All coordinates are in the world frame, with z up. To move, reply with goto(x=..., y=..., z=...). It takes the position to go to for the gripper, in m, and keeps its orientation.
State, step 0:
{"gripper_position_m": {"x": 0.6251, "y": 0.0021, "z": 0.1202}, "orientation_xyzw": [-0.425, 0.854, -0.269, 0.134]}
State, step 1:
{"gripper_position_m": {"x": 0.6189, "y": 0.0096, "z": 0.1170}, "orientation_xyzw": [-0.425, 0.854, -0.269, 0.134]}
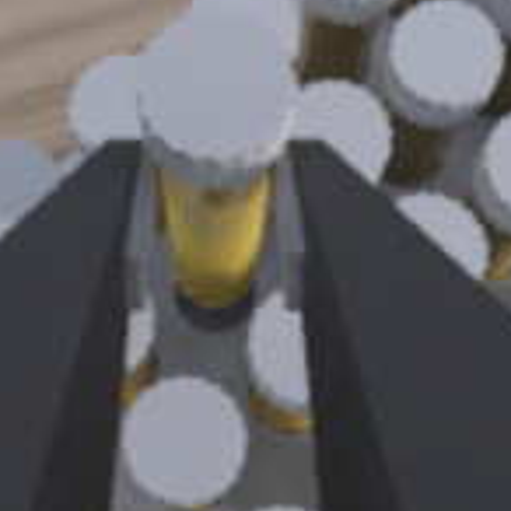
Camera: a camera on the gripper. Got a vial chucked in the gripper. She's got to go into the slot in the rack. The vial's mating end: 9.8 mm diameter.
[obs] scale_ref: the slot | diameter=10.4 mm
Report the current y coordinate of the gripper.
0.0096 m
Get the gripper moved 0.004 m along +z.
goto(x=0.6189, y=0.0096, z=0.1210)
